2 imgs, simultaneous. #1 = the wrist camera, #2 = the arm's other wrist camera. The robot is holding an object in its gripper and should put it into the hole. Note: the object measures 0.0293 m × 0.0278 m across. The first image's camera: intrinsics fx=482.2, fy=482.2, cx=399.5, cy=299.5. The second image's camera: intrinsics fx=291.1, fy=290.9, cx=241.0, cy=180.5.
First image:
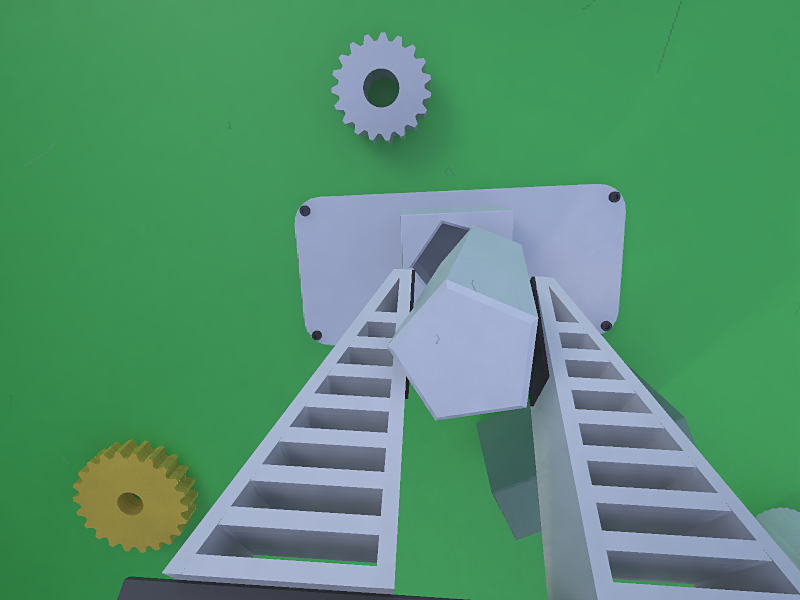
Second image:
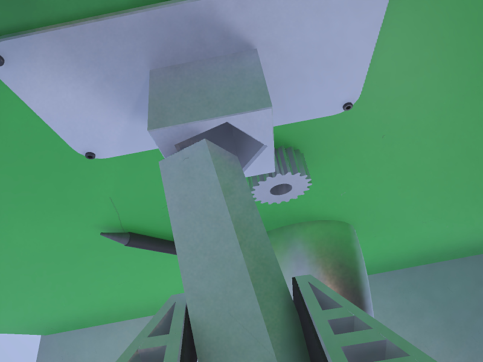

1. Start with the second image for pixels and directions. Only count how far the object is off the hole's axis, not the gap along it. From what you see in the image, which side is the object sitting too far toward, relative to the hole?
The left
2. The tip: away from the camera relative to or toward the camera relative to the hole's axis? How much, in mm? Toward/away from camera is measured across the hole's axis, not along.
1.7 mm away
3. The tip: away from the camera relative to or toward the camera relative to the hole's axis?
Away
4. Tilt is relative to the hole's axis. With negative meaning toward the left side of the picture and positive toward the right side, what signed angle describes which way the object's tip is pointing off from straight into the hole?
-9°
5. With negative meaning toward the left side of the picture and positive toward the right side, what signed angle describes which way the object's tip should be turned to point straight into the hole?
+9°
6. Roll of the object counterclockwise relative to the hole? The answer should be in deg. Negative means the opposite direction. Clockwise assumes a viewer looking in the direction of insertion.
-5
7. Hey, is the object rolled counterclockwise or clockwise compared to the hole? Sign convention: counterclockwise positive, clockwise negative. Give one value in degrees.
-5
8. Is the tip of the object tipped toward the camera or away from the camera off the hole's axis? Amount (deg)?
2° away
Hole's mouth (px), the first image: (457, 266)
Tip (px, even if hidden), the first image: (483, 265)
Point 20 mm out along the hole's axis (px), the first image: (462, 277)
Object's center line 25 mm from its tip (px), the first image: (480, 281)
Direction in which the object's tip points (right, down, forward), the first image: [0.20, -0.26, 0.94]
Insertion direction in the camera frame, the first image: [0.04, -0.25, 0.97]
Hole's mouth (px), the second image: (220, 154)
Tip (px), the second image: (197, 164)
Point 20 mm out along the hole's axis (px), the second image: (226, 201)
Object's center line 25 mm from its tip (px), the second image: (214, 223)
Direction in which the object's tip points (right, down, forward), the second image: [-0.30, -0.80, 0.52]
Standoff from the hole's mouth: 2.5 mm
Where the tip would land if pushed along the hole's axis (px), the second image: (197, 159)
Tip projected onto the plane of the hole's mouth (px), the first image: (482, 264)
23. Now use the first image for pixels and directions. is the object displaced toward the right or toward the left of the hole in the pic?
toward the right
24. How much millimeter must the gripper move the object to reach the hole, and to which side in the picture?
9.2 mm to the left
